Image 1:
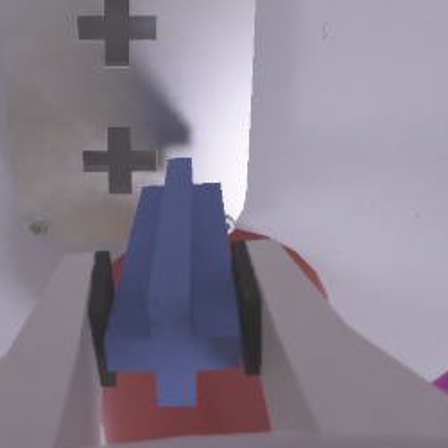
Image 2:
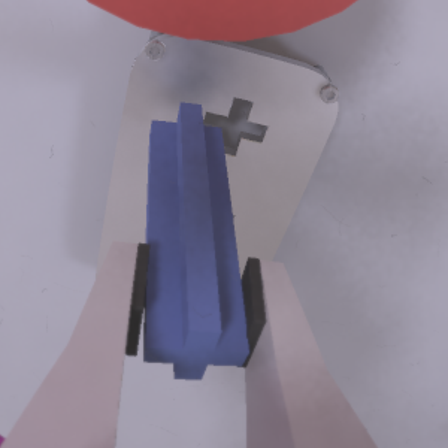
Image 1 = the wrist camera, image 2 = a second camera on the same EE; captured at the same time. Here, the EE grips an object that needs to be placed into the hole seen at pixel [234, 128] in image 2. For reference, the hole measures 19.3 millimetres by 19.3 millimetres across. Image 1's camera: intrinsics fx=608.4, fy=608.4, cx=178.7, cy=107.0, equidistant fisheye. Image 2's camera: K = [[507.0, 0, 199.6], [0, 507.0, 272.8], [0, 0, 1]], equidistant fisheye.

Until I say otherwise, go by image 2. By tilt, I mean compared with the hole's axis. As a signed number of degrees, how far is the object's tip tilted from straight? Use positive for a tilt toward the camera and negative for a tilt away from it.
+9°
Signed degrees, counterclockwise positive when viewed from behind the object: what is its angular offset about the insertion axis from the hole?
+4
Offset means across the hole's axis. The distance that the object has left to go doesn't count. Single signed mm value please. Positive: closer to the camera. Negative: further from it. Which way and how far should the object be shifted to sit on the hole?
-7.2
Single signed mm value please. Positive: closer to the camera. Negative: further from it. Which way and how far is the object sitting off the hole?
7.2
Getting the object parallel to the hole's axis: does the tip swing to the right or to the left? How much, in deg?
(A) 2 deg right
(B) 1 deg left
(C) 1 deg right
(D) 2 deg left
A
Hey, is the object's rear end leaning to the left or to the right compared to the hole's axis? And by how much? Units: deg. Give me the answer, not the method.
Right, 2 deg
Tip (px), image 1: (182, 195)
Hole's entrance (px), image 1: (119, 161)
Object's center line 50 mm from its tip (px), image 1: (176, 294)
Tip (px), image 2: (185, 131)
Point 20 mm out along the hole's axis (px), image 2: (239, 162)
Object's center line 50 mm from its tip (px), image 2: (192, 279)
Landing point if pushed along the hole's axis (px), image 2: (186, 109)
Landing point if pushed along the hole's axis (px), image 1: (179, 170)
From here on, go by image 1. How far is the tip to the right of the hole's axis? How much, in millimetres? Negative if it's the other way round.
15.7
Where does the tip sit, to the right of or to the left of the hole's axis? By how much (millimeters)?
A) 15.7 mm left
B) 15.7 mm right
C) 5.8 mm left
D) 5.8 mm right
B
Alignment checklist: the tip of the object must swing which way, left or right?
left
